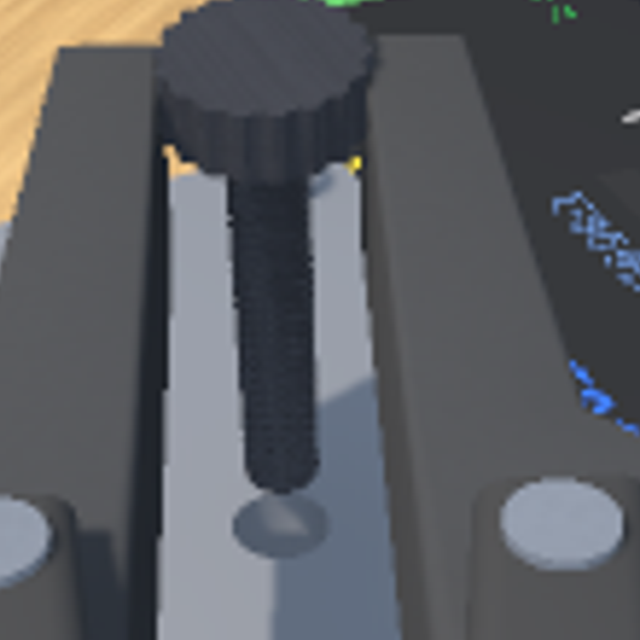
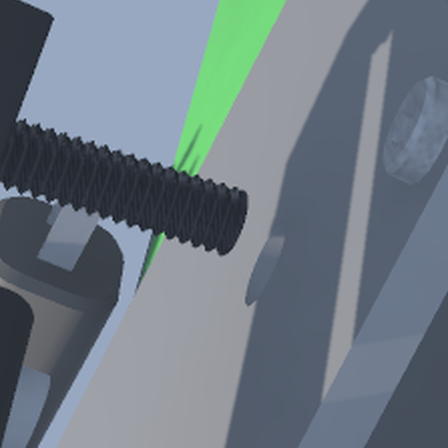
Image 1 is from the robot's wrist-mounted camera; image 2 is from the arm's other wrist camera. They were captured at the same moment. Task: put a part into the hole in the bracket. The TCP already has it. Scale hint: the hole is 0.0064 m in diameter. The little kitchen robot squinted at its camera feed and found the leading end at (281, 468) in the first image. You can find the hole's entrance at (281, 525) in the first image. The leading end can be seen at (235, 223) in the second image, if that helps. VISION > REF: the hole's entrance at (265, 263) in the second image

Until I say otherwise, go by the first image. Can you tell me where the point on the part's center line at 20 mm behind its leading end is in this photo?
(271, 238)

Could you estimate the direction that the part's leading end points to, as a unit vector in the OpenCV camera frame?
[0.03, 0.76, 0.65]

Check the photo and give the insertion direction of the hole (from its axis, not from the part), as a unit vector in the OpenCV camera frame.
[0.02, 0.83, 0.56]

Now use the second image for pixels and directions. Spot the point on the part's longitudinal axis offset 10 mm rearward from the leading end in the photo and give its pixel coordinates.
(100, 181)

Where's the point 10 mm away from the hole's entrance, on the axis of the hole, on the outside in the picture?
(133, 207)

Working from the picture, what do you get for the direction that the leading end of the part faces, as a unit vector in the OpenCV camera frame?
[0.86, 0.34, 0.38]

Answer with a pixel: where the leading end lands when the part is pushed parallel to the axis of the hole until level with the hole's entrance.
(271, 238)

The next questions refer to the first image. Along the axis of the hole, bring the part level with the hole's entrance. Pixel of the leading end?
(282, 500)

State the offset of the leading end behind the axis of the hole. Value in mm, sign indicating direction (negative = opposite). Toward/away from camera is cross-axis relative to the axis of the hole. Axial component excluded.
+2.4

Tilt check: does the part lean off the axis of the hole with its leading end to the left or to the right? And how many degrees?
Right, 1°

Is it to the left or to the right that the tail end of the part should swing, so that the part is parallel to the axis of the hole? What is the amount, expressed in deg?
Right, 1°

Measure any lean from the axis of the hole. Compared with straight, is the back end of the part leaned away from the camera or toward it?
Toward the camera

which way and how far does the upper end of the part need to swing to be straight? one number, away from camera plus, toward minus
+7°

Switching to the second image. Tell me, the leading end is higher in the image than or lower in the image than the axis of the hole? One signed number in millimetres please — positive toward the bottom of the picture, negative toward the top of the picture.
-1.7

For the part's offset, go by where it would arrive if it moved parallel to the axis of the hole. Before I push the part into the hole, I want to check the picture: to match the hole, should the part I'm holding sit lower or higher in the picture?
lower
